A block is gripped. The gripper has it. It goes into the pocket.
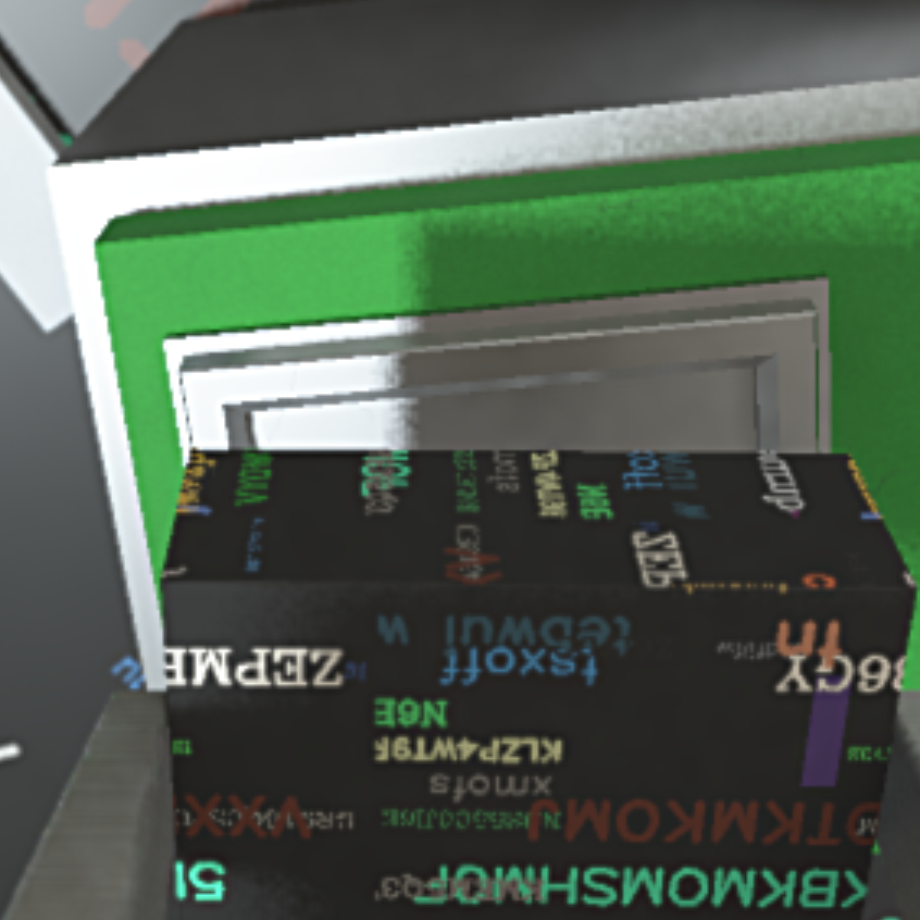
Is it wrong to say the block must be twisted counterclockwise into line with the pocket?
No

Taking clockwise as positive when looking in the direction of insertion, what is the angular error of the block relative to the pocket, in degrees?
7°

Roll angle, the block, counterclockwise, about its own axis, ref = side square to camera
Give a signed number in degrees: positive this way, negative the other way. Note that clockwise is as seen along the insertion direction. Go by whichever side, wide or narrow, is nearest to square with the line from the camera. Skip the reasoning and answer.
-8

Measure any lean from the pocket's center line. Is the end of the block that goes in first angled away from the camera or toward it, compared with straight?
toward

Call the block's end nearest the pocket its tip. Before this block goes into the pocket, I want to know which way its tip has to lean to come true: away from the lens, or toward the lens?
Away from the lens

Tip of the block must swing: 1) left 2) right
2

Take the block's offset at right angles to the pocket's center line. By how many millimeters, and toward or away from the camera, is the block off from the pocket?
12.7 mm toward the camera.

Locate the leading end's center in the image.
x=510, y=619

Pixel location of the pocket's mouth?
x=510, y=539

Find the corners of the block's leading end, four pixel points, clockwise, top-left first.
x=190, y=446, x=848, y=452, x=802, y=776, x=206, y=769

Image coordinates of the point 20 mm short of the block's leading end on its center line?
x=525, y=753

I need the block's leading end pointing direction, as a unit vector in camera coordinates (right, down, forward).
[0.02, -0.46, 0.89]

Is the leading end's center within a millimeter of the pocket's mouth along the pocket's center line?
No

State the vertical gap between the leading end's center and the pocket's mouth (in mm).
42.4 mm

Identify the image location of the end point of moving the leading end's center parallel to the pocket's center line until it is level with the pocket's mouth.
x=503, y=436

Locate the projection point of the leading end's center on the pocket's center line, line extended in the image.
x=518, y=740

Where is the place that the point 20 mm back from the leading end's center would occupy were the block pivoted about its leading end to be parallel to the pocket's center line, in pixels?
x=515, y=740

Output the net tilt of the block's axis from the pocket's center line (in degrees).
4 deg
